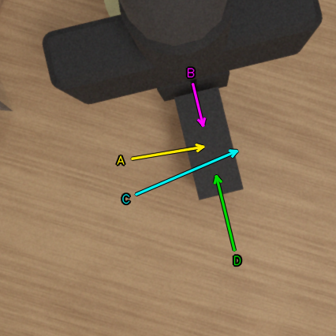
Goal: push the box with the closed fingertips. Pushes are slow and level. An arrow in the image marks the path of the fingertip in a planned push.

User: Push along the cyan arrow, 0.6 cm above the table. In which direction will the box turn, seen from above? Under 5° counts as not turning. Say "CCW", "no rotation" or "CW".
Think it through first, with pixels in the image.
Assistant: The push goes from [136, 194] to [236, 151].
In the image, it goes mostly right.
The center of mass is at [208, 146].
The push's line passes below the center of mass.
Pushing right, below the center of mass, turns it counterclockwise.
Answer: CCW
